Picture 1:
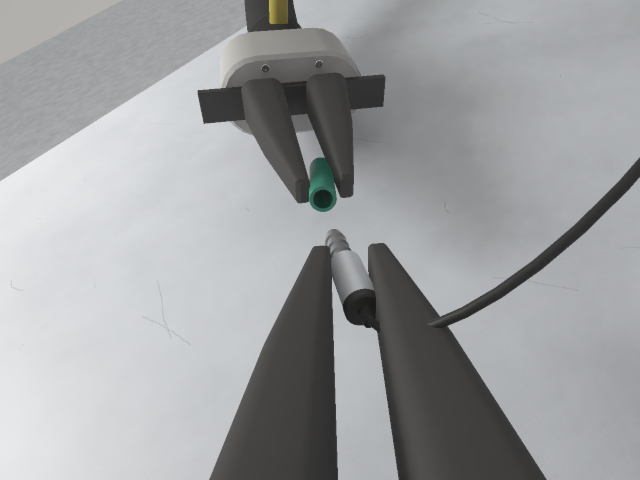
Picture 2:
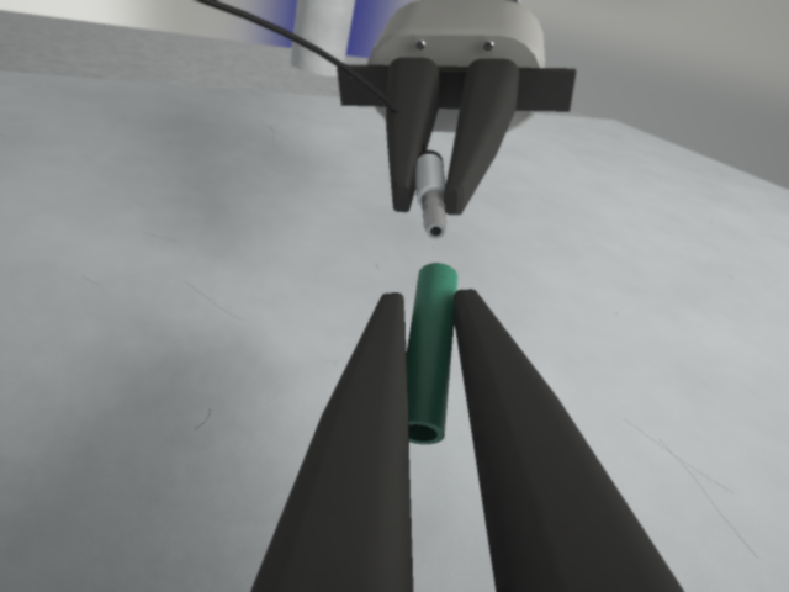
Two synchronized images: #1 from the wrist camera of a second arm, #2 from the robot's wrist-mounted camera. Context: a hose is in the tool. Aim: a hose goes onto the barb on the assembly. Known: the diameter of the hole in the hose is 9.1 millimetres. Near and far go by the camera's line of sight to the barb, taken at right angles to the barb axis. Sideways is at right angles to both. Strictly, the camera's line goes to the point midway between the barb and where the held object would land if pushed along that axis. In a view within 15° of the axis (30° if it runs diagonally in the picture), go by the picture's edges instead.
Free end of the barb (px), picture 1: (333, 236)
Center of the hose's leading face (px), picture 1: (322, 199)
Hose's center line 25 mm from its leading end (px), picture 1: (321, 183)
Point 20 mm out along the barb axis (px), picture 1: (324, 214)
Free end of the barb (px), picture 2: (435, 231)
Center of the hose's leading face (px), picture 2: (438, 276)
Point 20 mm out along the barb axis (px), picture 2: (439, 267)
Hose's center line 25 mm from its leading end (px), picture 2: (430, 340)
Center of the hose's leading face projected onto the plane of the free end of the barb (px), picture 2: (432, 223)
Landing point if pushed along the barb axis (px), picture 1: (335, 228)
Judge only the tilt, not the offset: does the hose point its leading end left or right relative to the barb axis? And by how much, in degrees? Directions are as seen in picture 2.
9 degrees right
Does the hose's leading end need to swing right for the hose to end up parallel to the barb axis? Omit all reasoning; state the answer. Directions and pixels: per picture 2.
No
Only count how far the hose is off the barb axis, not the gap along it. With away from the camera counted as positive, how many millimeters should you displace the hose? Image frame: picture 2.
3.6 mm
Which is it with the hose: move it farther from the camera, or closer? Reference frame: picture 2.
Move it farther from the camera, 3.6 mm.
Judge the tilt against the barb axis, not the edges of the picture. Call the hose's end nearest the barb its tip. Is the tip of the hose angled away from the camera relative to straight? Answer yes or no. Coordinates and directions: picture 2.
no
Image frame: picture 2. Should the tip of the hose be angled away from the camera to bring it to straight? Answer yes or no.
yes
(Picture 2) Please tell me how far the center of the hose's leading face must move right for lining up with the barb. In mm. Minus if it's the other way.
0.9
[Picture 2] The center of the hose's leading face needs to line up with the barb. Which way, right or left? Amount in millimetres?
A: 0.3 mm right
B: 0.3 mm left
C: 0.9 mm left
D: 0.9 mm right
D
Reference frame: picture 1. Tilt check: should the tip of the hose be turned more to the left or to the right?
right
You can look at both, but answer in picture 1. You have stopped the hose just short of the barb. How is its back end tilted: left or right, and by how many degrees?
Right, 6°
